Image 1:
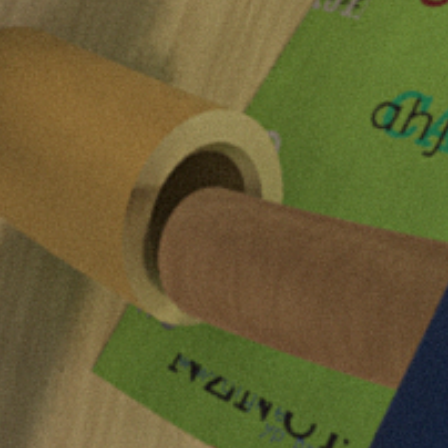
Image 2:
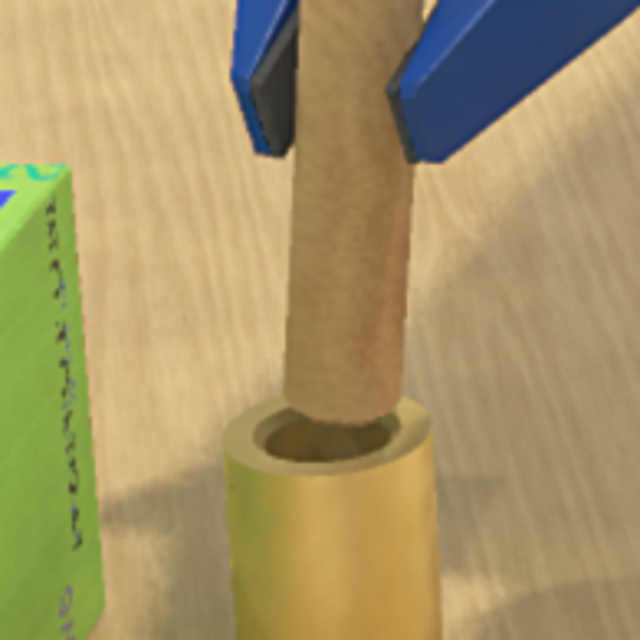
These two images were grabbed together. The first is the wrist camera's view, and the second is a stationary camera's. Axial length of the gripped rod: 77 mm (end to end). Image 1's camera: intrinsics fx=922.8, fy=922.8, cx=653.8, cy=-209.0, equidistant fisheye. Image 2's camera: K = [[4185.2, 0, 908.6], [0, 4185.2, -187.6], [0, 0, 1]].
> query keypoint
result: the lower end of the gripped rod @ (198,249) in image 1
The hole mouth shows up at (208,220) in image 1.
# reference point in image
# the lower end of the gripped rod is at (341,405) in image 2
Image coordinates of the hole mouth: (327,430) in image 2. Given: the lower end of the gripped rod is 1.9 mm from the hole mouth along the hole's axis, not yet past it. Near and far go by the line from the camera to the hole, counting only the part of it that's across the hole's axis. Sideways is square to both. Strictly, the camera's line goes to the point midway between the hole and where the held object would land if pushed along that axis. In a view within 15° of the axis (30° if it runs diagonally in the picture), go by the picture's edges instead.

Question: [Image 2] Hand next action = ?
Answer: Swing the gripped rod's tail end 6° to the left and 6° further from the camera, pivoting on its tip. Shift the gripped rod 2.2 mm to the left and 3.6 mm nearer to the camera. Then slide it straight in.
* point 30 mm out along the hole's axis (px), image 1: (418,306)
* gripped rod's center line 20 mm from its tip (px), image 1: (328,291)
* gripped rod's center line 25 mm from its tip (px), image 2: (350,241)
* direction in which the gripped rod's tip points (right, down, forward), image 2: [-0.10, 0.93, 0.36]
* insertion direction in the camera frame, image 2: [0.02, 0.96, 0.29]
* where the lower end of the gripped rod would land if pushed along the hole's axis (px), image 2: (342,418)
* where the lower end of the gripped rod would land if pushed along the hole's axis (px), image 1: (187,243)
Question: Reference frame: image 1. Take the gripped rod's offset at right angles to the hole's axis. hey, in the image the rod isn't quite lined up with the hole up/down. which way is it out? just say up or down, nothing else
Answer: down
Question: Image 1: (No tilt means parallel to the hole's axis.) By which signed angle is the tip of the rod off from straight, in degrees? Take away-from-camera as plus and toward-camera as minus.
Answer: +6°
